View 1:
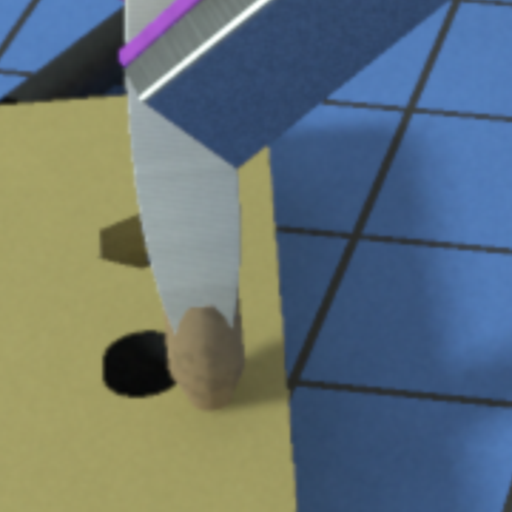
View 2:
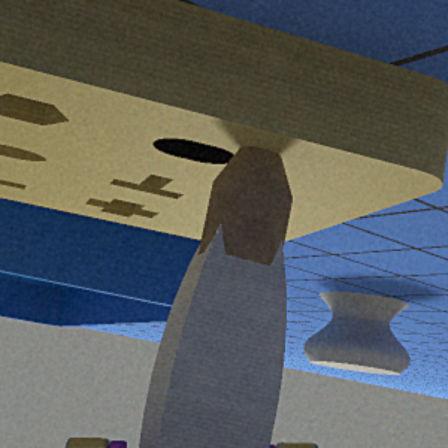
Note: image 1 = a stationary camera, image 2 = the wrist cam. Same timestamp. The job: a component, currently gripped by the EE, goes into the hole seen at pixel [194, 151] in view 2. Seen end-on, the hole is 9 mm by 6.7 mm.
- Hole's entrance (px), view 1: (143, 363)
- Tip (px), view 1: (211, 394)
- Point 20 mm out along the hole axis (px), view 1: (118, 166)
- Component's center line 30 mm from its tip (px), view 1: (177, 77)
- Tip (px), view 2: (260, 153)
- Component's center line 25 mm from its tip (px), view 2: (211, 397)
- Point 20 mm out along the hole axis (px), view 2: (165, 339)
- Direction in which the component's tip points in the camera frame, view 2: [0.20, -0.98, 0.09]
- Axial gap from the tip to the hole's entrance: 0 mm
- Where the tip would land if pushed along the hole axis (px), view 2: (260, 151)
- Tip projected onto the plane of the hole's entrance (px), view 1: (211, 397)
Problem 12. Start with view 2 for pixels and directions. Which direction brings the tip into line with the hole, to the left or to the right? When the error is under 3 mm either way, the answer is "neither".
Left
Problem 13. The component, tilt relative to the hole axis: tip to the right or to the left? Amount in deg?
Right, 2.9 degrees
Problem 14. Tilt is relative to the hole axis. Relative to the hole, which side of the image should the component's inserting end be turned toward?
Left
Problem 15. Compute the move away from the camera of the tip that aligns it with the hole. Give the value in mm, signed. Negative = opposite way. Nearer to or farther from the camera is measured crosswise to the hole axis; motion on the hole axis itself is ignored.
4
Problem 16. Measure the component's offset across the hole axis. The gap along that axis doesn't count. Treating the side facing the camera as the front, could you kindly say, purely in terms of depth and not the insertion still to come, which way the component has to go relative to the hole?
Toward the back
